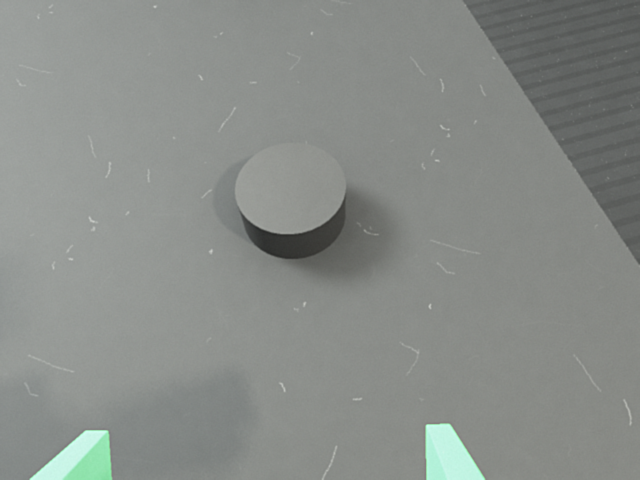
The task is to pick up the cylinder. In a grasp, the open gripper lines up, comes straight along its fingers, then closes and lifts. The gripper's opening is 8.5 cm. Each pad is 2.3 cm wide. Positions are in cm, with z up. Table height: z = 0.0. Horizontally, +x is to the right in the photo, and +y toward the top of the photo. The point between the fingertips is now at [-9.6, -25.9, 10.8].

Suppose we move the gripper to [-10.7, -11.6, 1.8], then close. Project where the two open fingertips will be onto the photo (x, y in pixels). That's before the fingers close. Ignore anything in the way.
[202, 208] and [359, 203]

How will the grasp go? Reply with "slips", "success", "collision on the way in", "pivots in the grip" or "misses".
success
